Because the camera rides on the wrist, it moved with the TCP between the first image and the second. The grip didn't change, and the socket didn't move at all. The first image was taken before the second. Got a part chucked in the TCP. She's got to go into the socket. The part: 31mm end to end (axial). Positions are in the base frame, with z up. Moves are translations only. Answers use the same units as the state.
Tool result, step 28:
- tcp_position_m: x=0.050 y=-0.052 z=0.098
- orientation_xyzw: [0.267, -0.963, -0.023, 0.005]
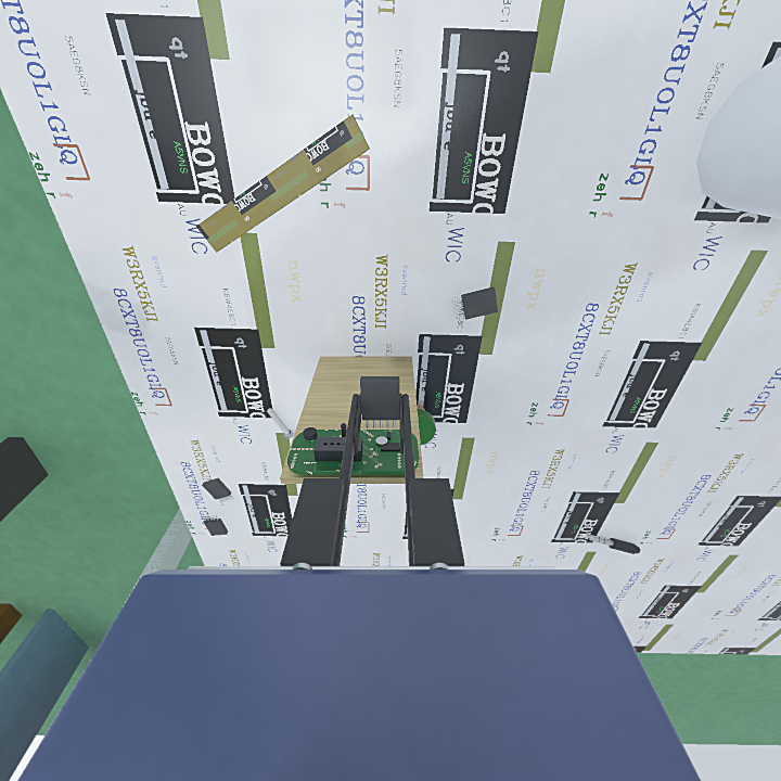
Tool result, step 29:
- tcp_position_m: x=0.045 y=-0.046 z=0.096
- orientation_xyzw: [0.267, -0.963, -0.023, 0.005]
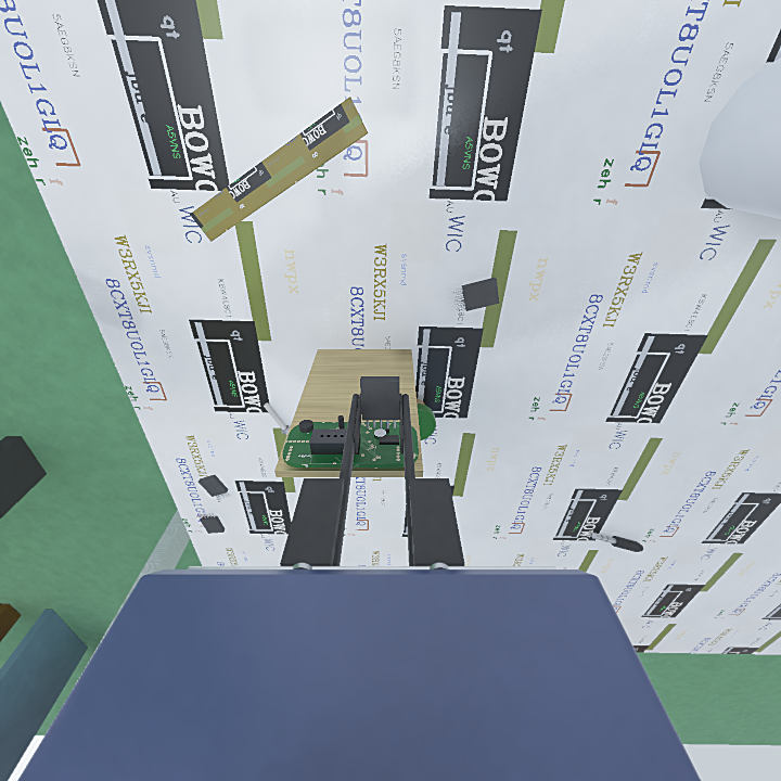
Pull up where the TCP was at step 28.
x=0.050 y=-0.052 z=0.098

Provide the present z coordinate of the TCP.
0.096

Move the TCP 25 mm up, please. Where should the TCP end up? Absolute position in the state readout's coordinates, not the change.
x=0.045 y=-0.046 z=0.121

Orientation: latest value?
[0.267, -0.963, -0.023, 0.005]
